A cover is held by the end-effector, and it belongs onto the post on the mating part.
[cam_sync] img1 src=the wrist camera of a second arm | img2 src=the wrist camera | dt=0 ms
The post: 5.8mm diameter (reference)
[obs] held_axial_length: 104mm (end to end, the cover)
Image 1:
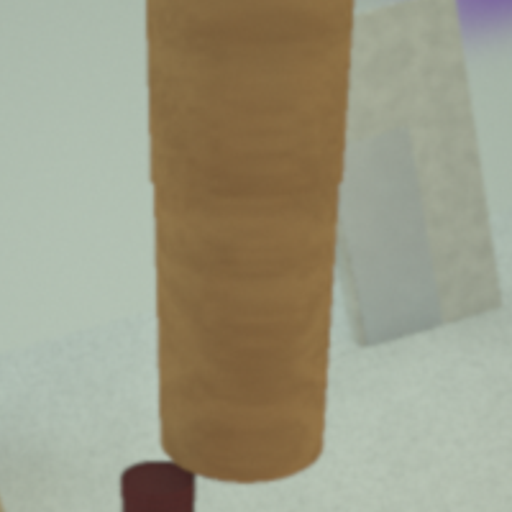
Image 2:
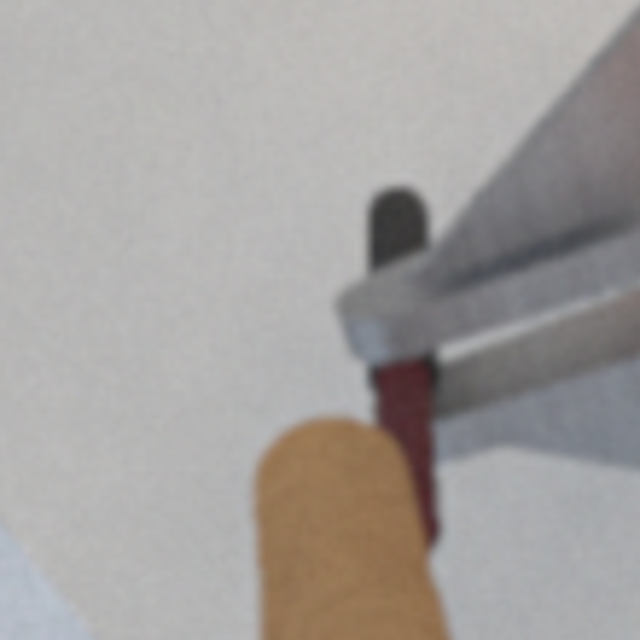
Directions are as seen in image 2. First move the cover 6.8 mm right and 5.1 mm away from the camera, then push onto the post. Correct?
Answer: No. Tilt the cover's rear end 5 deg left, pivoting on its leading end. Then make that move, and push it straight on.
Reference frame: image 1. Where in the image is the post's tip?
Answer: (158,476)
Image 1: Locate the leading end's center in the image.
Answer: (240,441)
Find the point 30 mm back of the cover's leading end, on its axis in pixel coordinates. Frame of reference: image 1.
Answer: (247,61)
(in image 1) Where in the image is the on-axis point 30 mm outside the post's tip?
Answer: (159,69)
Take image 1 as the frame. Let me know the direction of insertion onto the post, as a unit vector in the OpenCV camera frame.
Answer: [0.00, 0.96, 0.27]
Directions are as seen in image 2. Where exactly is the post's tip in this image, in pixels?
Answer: (408,532)
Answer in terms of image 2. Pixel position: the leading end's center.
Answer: (331,484)
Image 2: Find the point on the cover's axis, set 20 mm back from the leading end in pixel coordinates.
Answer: (349,607)
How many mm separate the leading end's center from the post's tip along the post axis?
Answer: 0.8 mm
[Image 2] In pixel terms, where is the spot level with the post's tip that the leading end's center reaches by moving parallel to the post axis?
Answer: (331,480)
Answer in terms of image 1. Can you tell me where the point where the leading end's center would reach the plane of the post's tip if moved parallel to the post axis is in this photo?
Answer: (240,450)
